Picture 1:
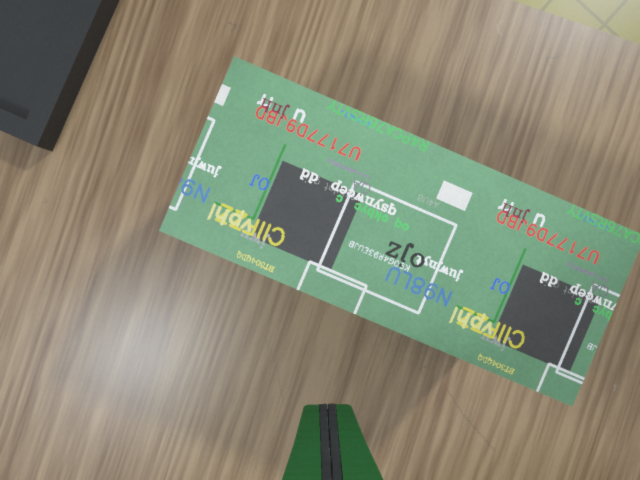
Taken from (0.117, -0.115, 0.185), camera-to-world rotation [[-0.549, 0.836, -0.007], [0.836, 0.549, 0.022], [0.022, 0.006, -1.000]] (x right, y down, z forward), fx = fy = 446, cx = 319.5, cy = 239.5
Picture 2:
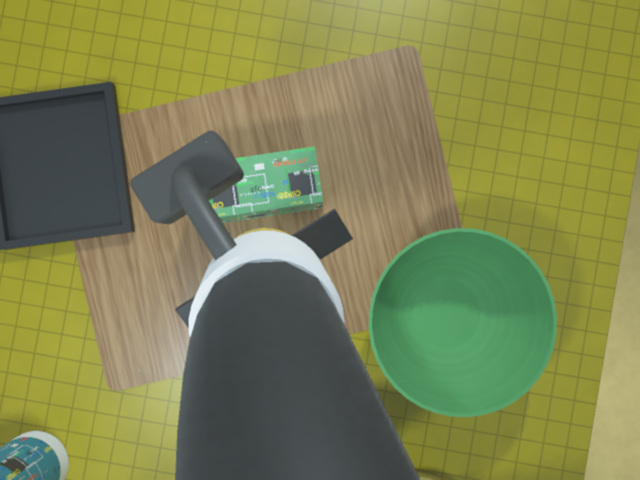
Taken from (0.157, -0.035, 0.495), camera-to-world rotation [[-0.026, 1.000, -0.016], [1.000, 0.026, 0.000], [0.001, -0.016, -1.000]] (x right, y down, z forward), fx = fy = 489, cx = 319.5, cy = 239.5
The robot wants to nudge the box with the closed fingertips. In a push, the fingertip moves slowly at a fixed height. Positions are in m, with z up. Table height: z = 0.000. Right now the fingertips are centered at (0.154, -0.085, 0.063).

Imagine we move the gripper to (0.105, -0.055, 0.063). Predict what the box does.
It slides, and turns counterclockwise by about 15° (seen from above).
